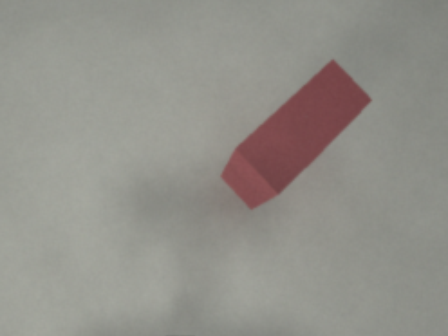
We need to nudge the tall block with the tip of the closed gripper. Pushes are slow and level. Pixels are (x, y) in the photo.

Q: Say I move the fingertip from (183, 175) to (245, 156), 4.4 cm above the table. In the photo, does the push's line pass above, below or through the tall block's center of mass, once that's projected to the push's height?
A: Through it

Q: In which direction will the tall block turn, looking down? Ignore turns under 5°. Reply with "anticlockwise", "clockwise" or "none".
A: none
